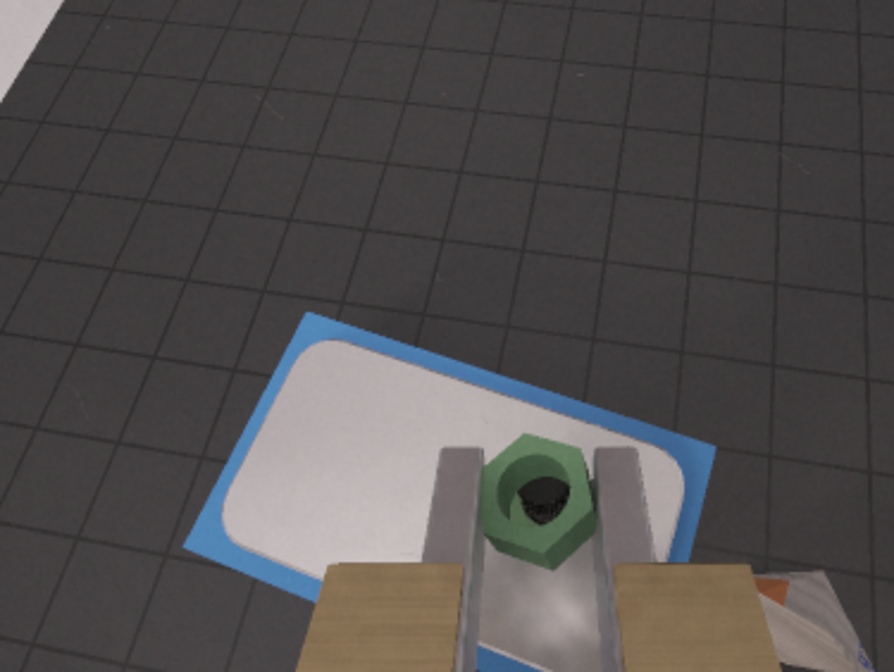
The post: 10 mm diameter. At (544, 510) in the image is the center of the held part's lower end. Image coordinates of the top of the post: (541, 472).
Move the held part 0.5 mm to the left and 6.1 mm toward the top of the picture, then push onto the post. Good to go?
Not yet. Swing the held part's top 8° to the right and 13° toward the bottom of the picture, pivoting on its leading end. Then make that move, and slide it straight on.
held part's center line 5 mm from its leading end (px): (537, 498)
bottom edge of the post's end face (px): (541, 503)
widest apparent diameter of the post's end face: 61 px
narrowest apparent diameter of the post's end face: 59 px
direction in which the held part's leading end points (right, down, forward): [0.20, 0.62, 0.76]
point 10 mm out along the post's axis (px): (538, 461)
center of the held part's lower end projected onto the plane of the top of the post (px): (544, 512)
